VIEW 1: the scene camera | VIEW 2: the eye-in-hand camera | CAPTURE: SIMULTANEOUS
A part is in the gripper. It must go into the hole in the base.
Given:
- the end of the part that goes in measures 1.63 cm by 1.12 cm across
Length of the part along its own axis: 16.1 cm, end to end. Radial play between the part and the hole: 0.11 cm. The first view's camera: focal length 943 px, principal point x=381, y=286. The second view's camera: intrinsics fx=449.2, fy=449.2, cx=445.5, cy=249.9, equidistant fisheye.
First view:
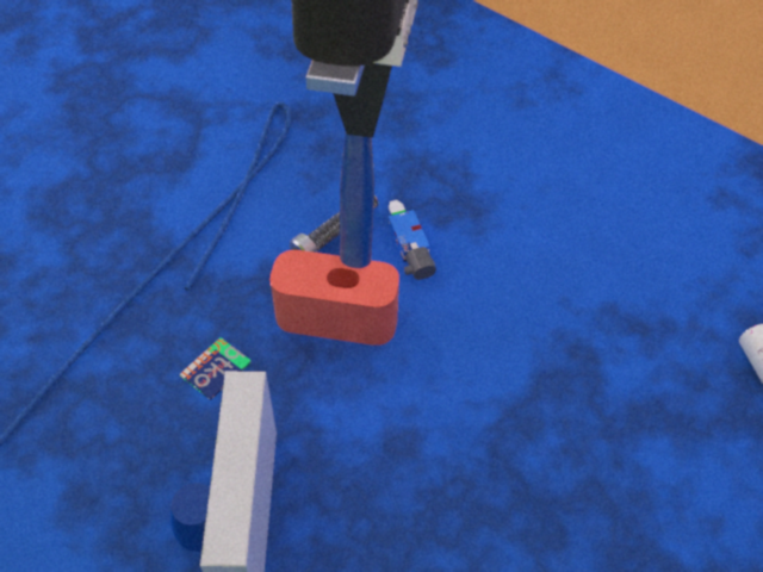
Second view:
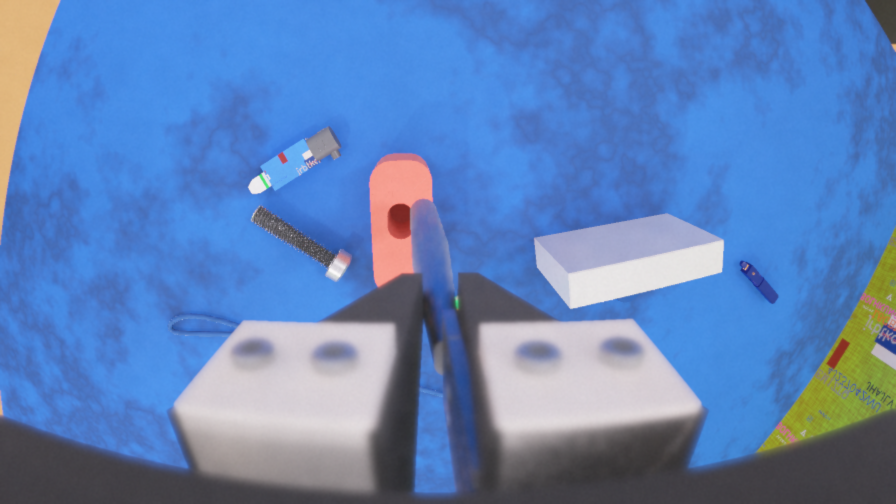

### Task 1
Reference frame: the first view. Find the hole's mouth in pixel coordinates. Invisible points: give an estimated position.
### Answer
x=343, y=278
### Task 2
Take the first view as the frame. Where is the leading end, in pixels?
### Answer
x=355, y=263
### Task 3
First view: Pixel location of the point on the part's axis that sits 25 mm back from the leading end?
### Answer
x=356, y=232
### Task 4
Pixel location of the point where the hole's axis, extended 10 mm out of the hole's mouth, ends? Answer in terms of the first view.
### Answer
x=342, y=267
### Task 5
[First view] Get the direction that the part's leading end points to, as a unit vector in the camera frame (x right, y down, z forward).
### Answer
[-0.03, 0.59, 0.81]
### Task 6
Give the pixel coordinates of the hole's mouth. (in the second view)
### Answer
x=400, y=221
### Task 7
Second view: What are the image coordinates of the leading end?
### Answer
x=423, y=215
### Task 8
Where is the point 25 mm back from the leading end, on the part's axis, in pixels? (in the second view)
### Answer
x=425, y=228
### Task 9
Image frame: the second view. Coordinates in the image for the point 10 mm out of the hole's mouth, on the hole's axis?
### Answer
x=400, y=226
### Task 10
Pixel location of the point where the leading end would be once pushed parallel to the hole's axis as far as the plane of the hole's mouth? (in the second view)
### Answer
x=421, y=202
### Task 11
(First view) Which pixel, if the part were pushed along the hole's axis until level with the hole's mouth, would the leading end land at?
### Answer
x=356, y=295
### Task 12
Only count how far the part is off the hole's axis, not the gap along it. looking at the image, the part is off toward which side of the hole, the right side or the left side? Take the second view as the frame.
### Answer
the right side
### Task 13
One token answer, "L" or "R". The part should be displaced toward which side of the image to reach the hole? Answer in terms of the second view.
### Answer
L
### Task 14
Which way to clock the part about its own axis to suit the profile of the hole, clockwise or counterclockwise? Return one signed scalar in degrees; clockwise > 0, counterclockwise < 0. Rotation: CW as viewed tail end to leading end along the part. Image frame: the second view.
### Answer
0
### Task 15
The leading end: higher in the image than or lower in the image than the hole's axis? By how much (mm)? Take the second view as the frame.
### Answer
9.5 mm higher
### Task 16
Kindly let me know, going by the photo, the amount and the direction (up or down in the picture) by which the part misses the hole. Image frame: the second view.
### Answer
Up, 9.5 mm
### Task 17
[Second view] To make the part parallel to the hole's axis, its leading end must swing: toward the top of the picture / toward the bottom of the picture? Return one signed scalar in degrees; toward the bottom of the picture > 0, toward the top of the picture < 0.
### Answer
-2
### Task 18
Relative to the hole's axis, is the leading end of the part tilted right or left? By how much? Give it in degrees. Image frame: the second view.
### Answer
0°
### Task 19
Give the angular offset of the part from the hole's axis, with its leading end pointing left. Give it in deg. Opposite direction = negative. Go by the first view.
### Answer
2
